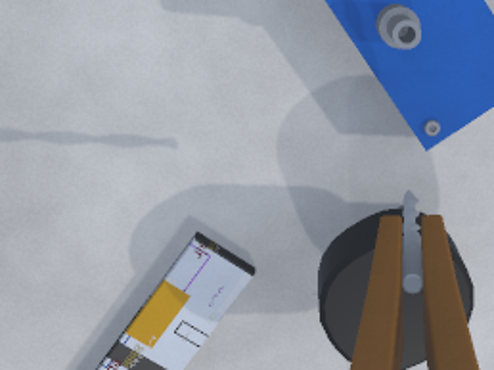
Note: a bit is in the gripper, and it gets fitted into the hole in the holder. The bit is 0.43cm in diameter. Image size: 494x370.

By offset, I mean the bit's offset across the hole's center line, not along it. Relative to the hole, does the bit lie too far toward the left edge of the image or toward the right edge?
It lies too far toward the right edge.

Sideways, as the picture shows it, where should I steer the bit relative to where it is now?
Further left

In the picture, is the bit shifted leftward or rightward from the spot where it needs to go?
It's shifted rightward.

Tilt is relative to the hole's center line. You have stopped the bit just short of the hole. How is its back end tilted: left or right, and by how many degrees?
Left, 7.1°

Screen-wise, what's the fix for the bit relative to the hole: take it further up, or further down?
Take it further up on the screen.

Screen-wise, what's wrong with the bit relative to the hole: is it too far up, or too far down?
It's too far down on the screen.
